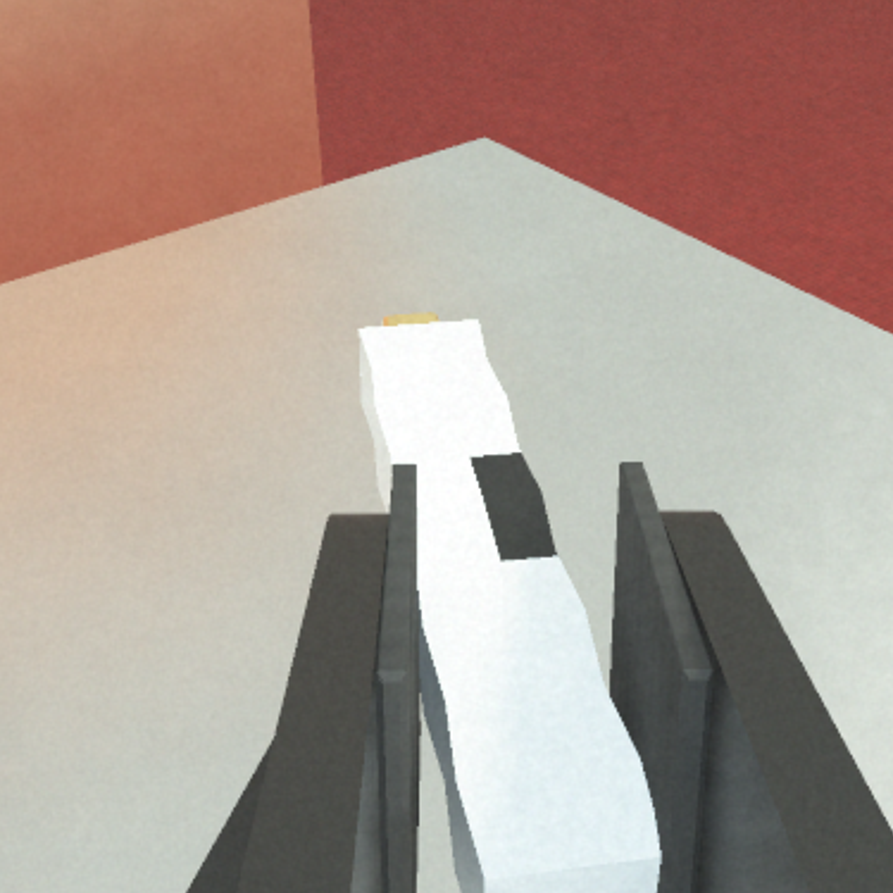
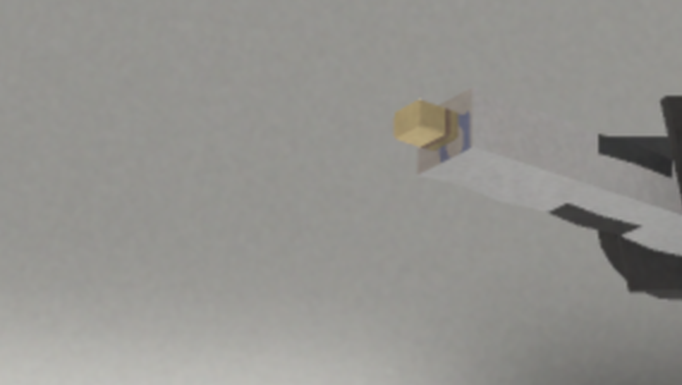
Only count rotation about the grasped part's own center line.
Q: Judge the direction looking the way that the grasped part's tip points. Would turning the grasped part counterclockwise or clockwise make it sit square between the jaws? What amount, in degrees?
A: 0.9° counterclockwise

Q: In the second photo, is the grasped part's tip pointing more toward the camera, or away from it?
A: Toward
